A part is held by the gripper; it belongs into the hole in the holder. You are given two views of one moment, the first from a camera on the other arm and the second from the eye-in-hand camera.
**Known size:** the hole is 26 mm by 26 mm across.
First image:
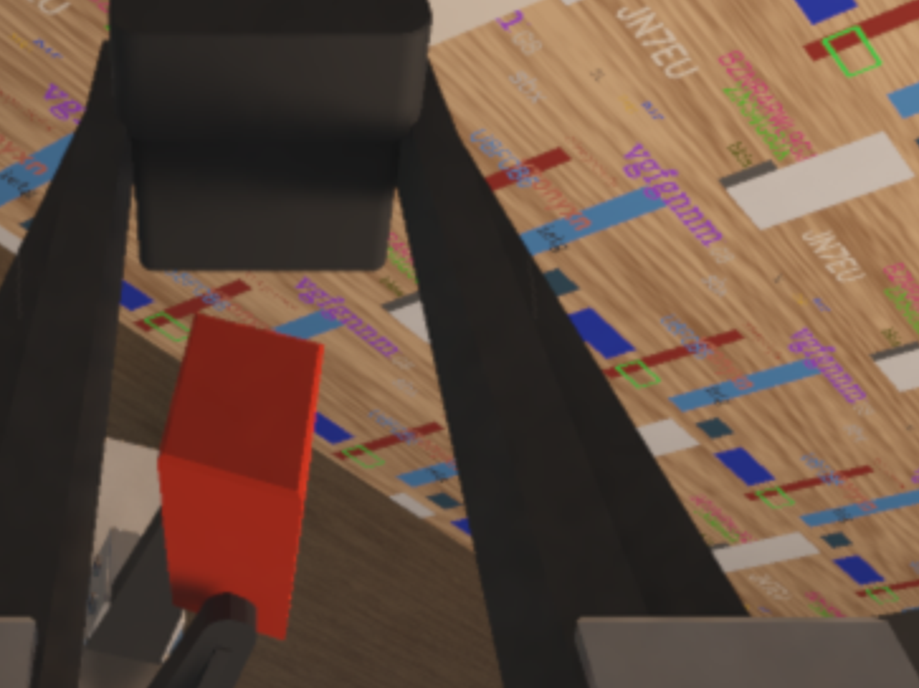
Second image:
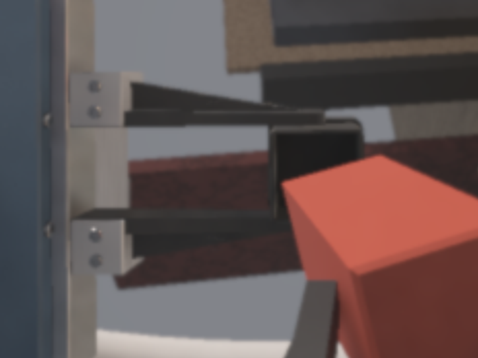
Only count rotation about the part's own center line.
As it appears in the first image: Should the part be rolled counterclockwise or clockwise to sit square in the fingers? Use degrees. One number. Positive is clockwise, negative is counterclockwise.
-14

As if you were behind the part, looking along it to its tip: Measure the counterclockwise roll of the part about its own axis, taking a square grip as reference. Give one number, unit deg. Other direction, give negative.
14

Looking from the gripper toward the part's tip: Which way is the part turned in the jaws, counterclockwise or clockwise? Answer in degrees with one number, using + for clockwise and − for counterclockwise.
-14
